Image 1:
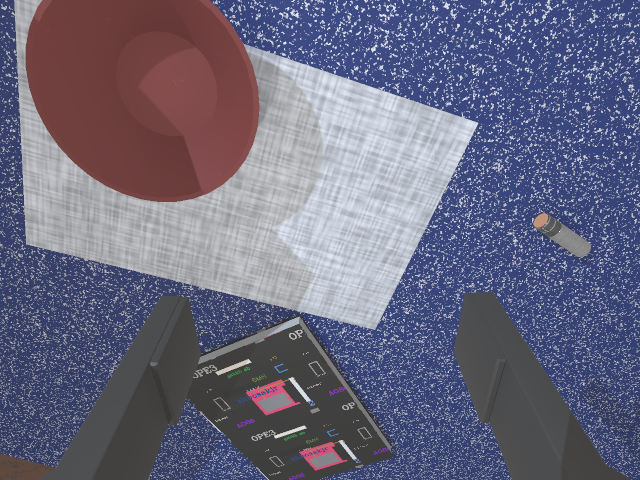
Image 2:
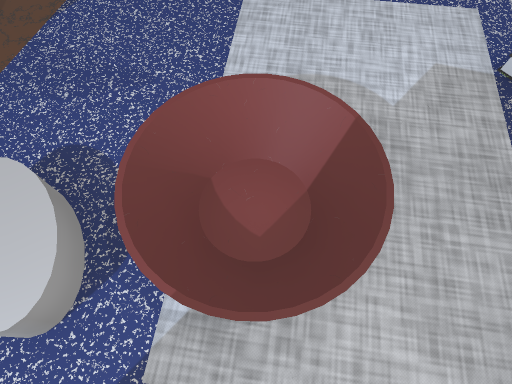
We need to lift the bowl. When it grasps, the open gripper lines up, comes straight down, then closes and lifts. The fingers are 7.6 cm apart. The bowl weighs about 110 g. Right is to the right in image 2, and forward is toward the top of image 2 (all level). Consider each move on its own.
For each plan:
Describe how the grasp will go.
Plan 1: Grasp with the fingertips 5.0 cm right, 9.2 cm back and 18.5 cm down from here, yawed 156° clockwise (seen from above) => A finger hits the bowl on the way in.
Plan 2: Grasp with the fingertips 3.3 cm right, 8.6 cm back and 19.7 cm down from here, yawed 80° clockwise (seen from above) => It swings in the fingers, since they grip too far from its center of mass.
